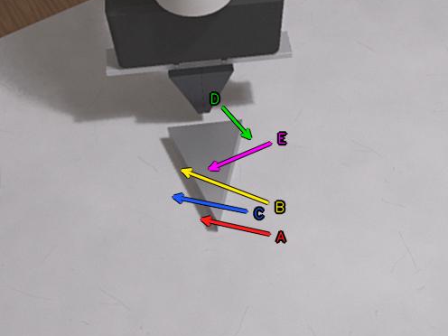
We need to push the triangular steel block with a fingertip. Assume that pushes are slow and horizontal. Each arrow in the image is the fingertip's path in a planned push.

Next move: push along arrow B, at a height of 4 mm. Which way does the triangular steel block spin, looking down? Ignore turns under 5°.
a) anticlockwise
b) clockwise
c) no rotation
b
